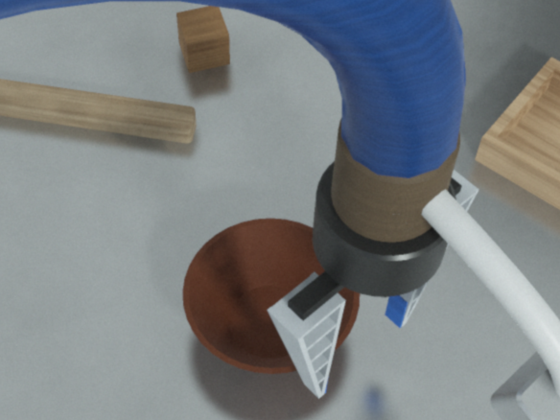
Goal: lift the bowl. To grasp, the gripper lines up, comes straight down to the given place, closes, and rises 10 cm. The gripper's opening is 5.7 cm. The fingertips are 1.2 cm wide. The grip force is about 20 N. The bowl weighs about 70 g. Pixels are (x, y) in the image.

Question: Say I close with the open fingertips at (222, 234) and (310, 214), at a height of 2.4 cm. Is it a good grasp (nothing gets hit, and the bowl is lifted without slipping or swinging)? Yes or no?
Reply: No
